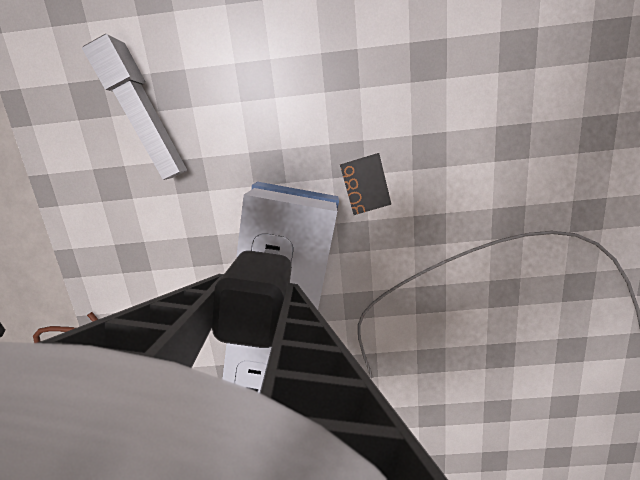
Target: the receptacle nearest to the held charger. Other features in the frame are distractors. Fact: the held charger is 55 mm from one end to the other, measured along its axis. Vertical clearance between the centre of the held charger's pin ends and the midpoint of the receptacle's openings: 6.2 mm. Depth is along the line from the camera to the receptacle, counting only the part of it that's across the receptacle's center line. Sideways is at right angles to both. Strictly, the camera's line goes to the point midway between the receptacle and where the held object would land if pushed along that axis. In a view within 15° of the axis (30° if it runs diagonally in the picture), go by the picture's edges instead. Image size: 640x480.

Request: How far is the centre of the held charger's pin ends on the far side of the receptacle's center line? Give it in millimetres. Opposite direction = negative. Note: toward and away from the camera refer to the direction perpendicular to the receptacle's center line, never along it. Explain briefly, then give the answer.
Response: Tip at [270, 262], receptacle at [271, 259]
Gap along the axis ≈ 6.2 mm
Pushed straight in, it lands at [272, 258]
Its miss has a component of 1.2 px closer to the camera
Scale that way ≈ 1.81 px/mm
Offset = 1.2 / 1.81 = 0.7 mm
=> -0.7
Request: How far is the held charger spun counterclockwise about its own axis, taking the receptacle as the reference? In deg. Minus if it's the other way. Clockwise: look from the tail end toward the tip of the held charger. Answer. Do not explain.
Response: 2
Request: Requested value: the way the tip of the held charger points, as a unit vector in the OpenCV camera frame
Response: [0.02, -0.28, 0.96]
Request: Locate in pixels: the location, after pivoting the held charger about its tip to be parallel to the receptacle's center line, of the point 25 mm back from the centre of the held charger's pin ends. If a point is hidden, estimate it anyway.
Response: [261, 283]
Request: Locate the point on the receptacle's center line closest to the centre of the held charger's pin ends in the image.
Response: [269, 263]
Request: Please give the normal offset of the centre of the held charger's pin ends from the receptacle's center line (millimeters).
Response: 1.0
